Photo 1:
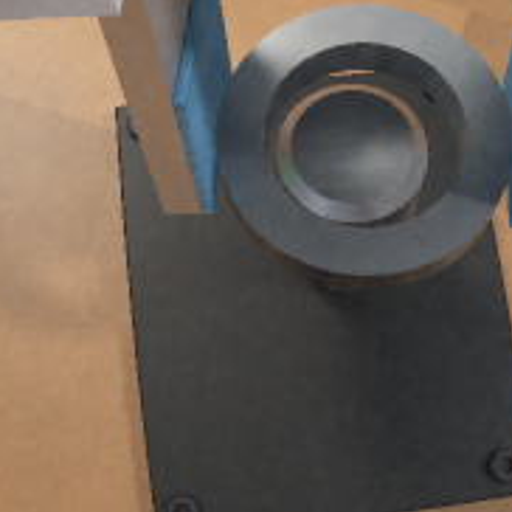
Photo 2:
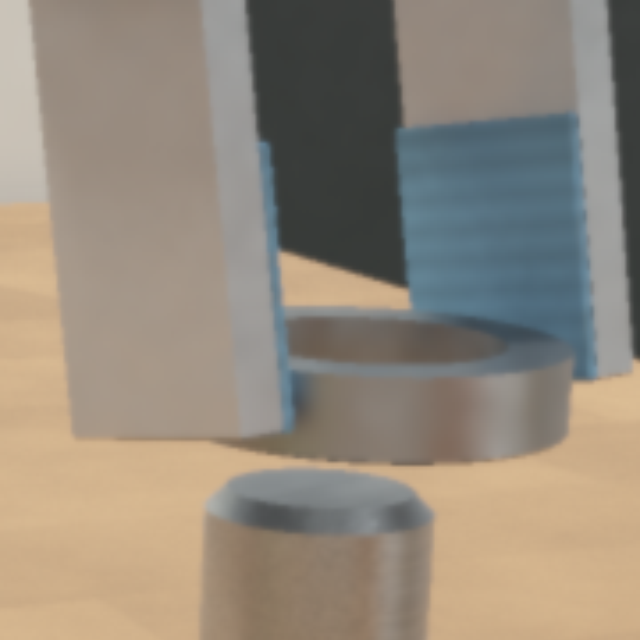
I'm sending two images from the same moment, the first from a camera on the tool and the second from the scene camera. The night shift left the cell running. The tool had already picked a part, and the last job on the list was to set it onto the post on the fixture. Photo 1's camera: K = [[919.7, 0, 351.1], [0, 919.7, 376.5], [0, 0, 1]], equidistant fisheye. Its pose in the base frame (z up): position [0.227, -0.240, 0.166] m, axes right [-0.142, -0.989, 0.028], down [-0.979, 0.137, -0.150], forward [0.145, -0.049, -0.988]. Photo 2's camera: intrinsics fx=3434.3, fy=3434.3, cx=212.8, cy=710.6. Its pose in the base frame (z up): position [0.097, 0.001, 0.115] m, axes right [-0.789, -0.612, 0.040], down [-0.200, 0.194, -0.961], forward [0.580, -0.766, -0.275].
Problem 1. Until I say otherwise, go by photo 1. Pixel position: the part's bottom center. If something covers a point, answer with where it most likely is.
(363, 154)

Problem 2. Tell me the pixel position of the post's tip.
(353, 145)

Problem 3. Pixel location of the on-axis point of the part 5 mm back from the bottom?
(365, 139)

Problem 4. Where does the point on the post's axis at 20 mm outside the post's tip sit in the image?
(358, 79)

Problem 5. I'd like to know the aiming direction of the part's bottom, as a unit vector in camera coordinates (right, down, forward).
[-0.03, 0.15, 0.99]

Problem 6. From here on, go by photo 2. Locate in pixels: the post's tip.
(320, 487)

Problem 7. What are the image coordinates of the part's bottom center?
(365, 423)

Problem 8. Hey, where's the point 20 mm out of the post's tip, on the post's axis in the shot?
(331, 270)

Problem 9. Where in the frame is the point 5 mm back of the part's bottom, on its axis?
(368, 368)

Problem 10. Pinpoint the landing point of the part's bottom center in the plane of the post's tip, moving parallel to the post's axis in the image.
(361, 494)

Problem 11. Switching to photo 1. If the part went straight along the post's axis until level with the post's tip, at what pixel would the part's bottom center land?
(361, 172)

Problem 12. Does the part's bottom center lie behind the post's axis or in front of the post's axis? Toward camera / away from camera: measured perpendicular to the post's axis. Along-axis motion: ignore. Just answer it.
In front

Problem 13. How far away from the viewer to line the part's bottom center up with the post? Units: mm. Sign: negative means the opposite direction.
4
